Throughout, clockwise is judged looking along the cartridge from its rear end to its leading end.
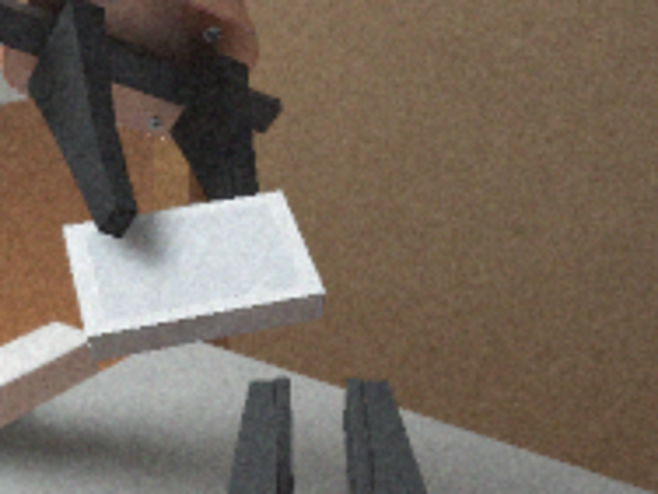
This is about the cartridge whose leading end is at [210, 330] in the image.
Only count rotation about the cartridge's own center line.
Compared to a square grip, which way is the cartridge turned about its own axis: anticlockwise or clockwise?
Clockwise
